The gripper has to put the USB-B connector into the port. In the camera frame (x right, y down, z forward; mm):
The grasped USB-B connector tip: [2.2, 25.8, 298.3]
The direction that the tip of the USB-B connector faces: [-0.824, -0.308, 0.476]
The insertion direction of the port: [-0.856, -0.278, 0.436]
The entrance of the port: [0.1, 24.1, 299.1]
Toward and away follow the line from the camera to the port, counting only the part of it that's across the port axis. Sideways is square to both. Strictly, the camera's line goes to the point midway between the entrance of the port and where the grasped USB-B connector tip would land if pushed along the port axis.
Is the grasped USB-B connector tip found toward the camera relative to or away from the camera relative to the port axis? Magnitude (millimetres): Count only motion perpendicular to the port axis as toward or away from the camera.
away, 0.5 mm
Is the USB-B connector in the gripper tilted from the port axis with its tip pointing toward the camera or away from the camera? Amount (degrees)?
away, 2°
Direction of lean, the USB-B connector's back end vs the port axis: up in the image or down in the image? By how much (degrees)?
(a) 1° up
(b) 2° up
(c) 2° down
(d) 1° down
c
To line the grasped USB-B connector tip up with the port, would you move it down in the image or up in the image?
up
